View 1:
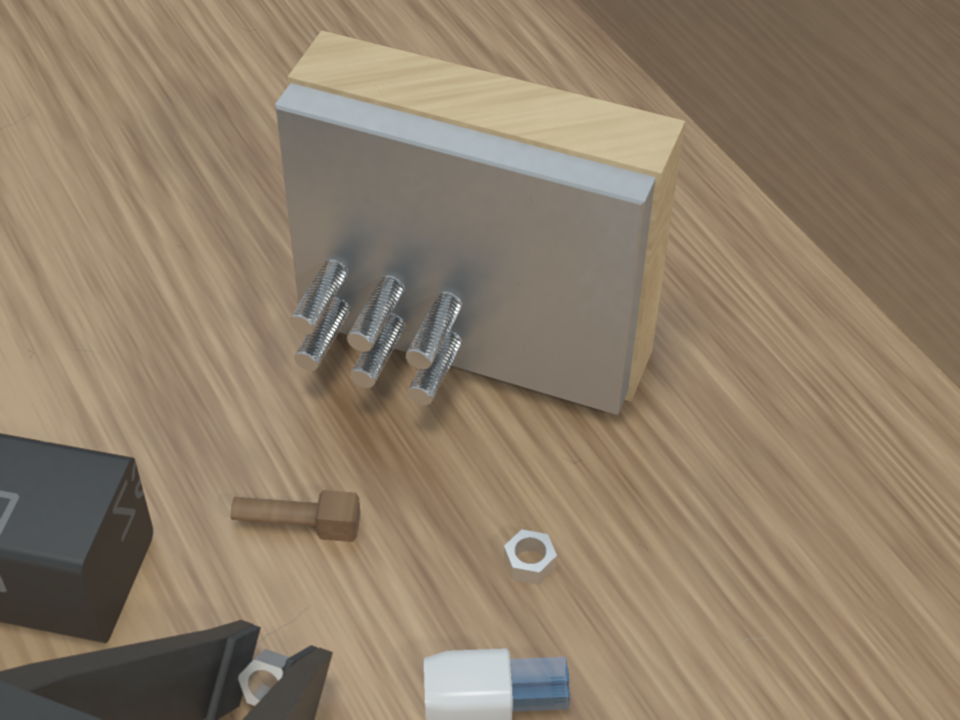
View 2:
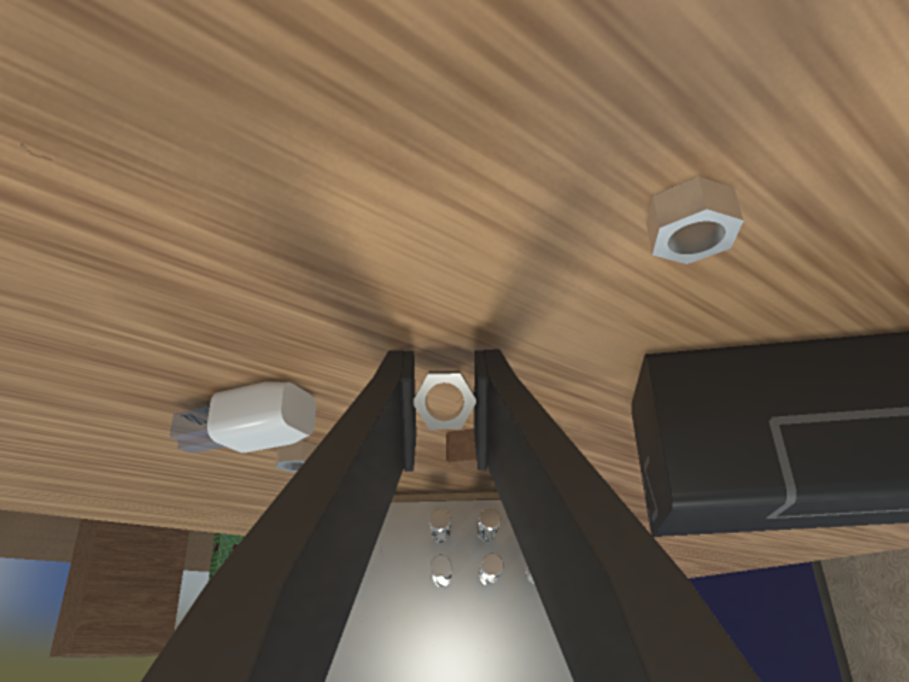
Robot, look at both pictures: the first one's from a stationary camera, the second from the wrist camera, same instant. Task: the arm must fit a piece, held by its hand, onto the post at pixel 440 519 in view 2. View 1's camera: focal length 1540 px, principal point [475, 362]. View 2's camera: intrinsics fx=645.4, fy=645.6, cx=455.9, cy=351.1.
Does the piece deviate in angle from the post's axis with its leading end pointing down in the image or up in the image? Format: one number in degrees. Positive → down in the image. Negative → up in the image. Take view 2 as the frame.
-31.9

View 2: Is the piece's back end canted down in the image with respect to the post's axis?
yes

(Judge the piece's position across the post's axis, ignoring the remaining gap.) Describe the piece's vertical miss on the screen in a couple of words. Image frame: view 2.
Too far up

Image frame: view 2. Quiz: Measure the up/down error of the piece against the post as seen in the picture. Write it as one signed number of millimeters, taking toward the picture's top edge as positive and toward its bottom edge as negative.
+9 mm

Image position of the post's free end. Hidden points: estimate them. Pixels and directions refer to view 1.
[419, 396]

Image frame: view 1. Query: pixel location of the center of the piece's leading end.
[274, 673]

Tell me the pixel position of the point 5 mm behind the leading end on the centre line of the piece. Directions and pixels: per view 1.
[266, 682]

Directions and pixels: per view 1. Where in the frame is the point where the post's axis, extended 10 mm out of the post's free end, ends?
[405, 421]

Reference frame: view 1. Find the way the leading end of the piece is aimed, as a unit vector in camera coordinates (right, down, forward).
[0.28, -0.26, 0.93]

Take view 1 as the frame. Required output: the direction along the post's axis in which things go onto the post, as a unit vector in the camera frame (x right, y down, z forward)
[0.36, -0.70, 0.61]

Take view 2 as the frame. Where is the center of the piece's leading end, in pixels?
[445, 397]

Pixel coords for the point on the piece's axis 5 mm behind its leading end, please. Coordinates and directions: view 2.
[444, 400]

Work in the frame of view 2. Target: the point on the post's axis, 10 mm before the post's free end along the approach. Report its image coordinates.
[439, 513]

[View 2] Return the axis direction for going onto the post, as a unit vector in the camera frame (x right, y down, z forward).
[-0.01, 0.45, 0.89]

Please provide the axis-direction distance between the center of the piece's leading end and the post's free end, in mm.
93 mm

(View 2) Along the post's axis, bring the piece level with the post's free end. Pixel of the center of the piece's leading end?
[446, 493]

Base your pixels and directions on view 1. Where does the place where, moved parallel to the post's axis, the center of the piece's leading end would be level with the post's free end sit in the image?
[412, 414]

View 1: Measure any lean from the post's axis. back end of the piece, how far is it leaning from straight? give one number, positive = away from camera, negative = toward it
-30.9°

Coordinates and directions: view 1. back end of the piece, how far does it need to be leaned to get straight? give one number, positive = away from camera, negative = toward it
+30.9°
